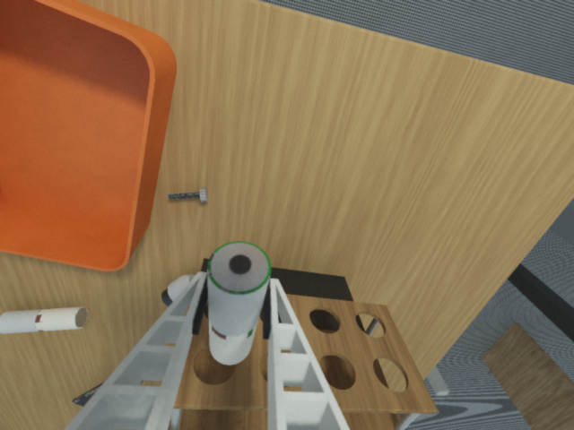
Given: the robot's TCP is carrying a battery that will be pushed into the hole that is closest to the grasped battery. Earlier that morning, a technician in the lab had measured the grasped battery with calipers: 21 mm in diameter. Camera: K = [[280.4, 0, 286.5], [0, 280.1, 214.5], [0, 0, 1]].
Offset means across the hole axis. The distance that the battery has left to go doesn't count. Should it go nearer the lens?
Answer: Yes
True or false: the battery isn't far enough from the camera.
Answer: False
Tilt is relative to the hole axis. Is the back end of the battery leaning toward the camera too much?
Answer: Yes
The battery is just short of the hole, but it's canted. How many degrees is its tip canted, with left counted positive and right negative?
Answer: -3°
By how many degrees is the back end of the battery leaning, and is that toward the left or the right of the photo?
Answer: 3°, toward the left.
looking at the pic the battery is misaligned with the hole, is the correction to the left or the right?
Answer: to the left
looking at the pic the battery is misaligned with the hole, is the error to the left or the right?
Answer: to the right
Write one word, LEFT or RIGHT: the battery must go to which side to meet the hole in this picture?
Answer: LEFT
